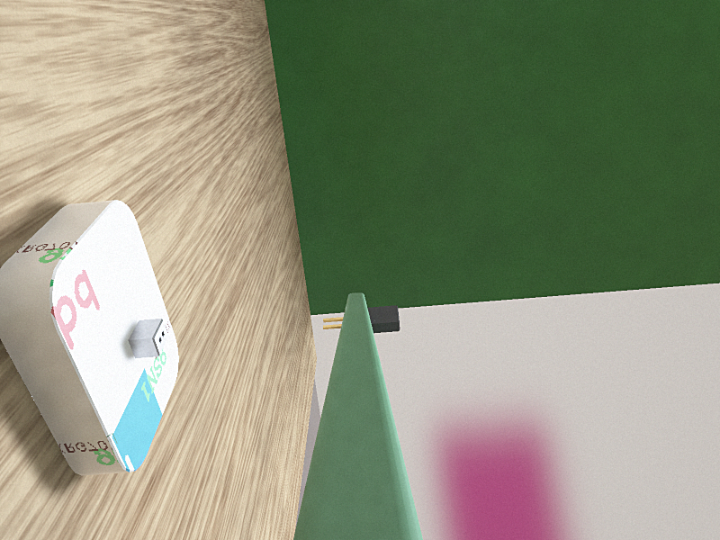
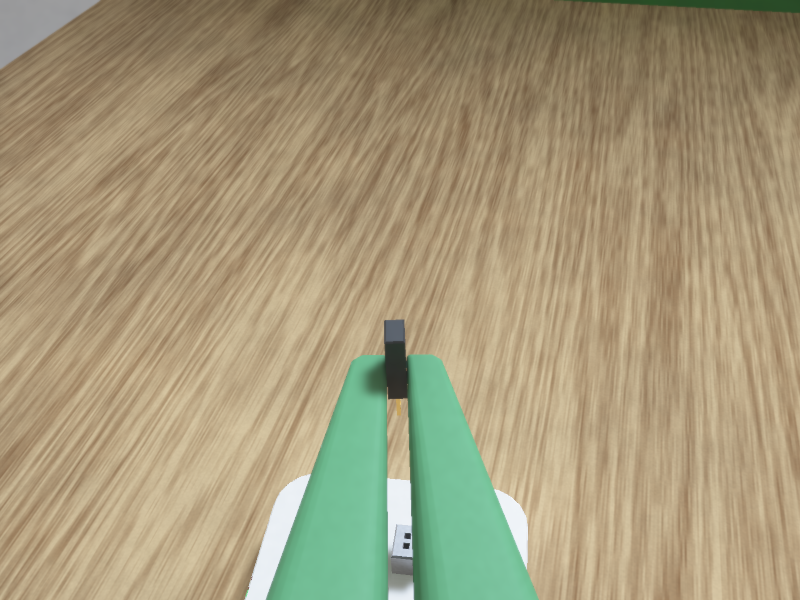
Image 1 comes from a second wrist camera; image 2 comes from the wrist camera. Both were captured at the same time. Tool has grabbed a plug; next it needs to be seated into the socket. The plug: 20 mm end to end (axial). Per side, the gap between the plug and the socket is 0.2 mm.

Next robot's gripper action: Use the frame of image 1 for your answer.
Turn the plug 9 deg clockwise, as seen from its tail end. Then slide it straight in.
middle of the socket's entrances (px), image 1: (161, 337)
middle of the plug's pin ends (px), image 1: (323, 324)
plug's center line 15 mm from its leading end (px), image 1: (380, 319)
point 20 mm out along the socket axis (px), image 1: (235, 331)
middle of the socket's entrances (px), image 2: (406, 540)
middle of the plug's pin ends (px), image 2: (398, 408)
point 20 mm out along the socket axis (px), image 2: (403, 485)
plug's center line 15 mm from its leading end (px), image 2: (395, 351)
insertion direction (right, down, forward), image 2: [0.04, 0.76, 0.64]
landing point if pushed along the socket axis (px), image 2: (406, 540)
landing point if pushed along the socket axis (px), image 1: (161, 336)
